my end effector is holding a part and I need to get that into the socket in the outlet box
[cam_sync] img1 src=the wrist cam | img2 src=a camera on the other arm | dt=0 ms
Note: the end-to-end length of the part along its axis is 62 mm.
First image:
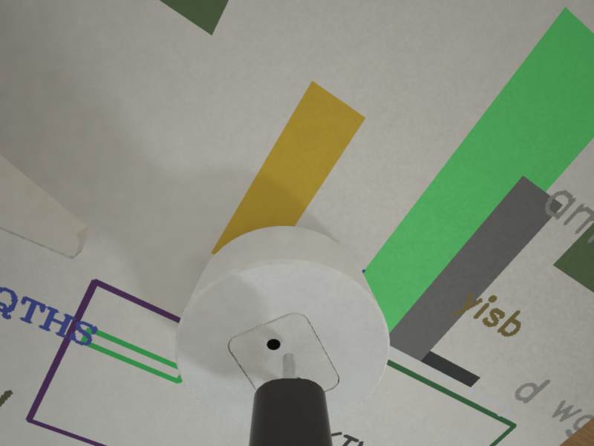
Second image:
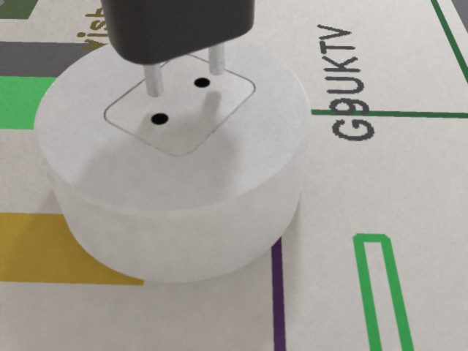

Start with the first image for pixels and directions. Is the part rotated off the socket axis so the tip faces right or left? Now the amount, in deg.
0°
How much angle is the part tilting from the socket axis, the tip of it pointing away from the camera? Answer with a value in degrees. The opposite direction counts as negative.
0
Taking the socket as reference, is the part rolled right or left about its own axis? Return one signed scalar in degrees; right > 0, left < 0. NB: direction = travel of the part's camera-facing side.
25
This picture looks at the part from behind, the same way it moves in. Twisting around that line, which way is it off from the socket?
Clockwise.
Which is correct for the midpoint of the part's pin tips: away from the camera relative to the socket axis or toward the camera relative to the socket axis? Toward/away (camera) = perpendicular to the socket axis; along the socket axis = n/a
Away
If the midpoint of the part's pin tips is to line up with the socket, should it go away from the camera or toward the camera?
Toward
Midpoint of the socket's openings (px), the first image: [285, 363]
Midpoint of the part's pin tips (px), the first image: [289, 379]
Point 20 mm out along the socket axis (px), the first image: [286, 414]
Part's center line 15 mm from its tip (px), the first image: [289, 419]
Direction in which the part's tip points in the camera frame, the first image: [-0.03, -0.33, 0.94]
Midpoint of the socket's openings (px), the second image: [181, 100]
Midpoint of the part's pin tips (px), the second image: [187, 82]
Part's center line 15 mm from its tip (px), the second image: [183, 35]
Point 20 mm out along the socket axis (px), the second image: [175, 38]
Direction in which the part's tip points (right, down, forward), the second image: [-0.01, 0.65, 0.76]
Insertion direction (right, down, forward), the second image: [-0.01, 0.66, 0.75]
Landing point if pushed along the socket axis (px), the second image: [188, 94]
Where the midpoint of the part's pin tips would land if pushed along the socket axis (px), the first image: [288, 369]
